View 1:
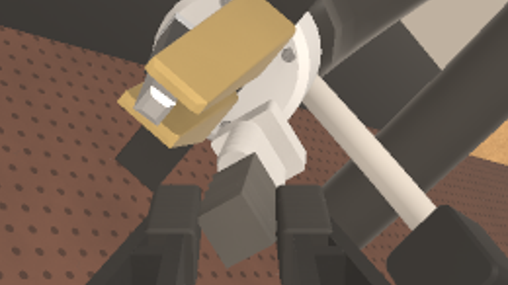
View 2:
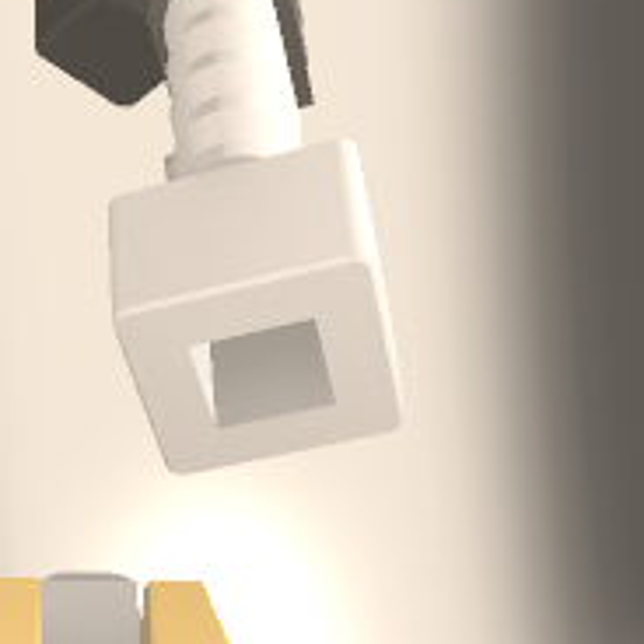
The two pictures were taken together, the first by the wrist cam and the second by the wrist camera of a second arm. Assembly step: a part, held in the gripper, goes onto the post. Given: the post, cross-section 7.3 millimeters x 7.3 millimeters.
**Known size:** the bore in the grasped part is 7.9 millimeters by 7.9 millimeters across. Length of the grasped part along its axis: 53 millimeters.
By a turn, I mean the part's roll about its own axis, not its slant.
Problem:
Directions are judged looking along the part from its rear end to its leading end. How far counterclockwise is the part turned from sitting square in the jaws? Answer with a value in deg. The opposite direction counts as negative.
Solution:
32

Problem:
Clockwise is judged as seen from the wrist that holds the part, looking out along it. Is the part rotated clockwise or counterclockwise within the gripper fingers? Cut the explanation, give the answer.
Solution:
counterclockwise

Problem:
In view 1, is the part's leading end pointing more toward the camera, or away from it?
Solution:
away

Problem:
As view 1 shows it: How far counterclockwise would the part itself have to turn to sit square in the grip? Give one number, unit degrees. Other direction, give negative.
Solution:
-32

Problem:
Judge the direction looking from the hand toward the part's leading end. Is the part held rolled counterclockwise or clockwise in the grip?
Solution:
counterclockwise
